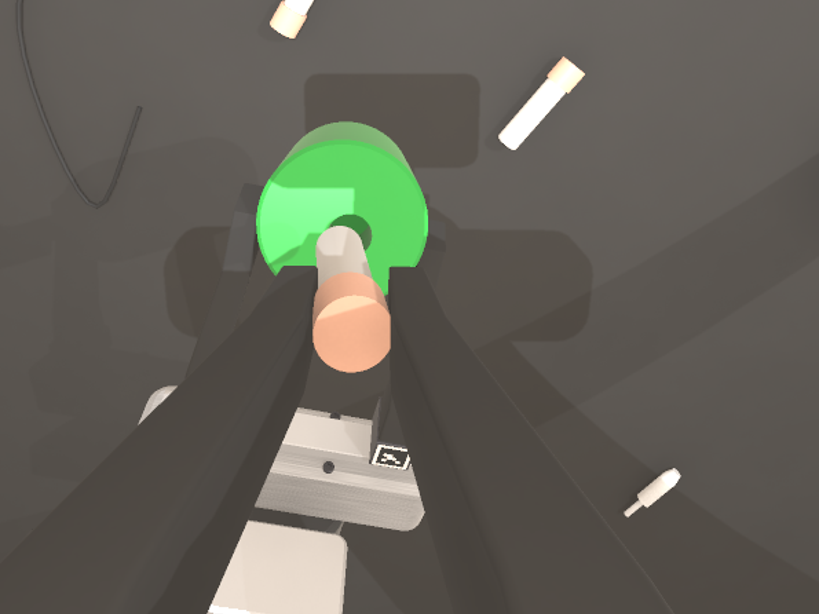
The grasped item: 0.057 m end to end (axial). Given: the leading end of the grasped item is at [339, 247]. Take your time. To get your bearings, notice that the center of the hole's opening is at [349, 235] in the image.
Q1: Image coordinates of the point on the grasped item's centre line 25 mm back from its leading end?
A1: [344, 277]

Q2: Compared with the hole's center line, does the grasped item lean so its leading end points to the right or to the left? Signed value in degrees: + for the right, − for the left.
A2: -4.3

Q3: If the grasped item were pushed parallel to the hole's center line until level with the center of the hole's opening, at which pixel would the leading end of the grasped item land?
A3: [341, 224]

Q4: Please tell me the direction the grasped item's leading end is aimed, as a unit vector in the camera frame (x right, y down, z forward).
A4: [-0.12, -0.15, 0.98]

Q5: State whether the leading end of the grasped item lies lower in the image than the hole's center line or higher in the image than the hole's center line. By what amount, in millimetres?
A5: 4 mm higher

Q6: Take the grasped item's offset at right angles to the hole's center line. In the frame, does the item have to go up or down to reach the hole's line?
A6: It has to go down in the frame.

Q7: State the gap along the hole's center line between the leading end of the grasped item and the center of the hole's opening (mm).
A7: 25

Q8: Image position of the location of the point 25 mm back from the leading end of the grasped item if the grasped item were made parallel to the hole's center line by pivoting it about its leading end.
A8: [336, 277]
